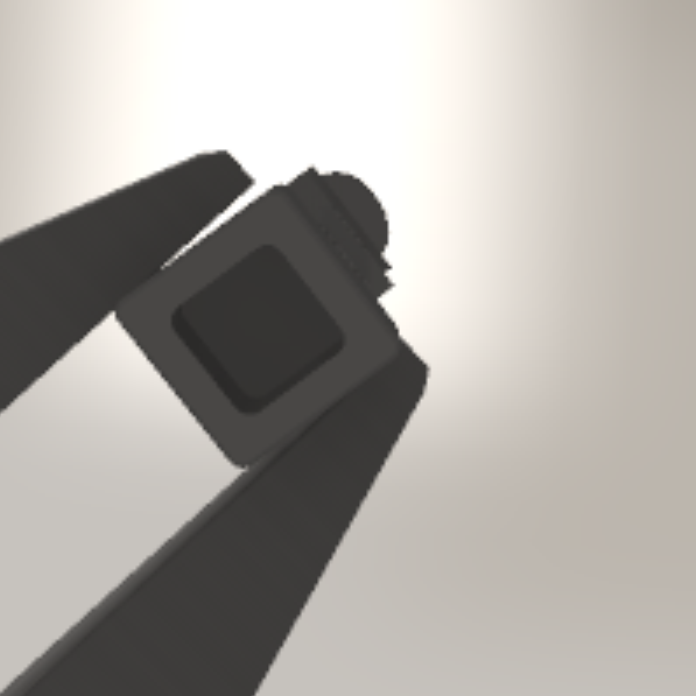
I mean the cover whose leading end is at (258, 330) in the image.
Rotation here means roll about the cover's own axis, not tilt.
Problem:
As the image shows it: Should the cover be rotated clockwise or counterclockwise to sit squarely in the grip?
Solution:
Counterclockwise
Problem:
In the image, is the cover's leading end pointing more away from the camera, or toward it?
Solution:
Toward
